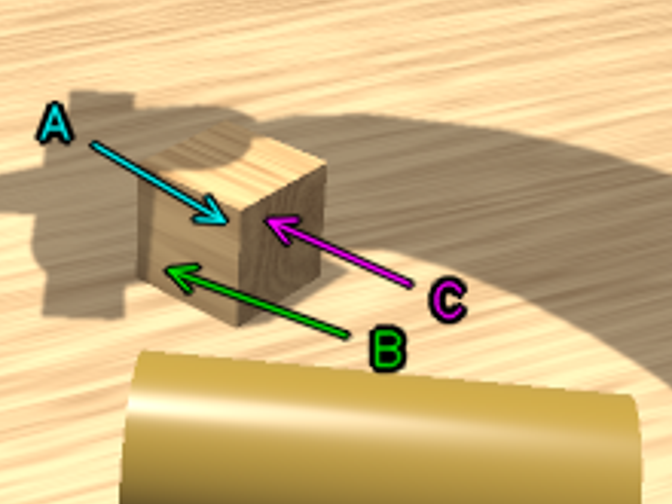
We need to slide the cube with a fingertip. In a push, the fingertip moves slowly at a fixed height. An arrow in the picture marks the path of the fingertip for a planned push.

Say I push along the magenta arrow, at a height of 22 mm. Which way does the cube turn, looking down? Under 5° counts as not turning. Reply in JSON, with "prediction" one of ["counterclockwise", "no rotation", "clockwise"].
{"prediction": "no rotation"}
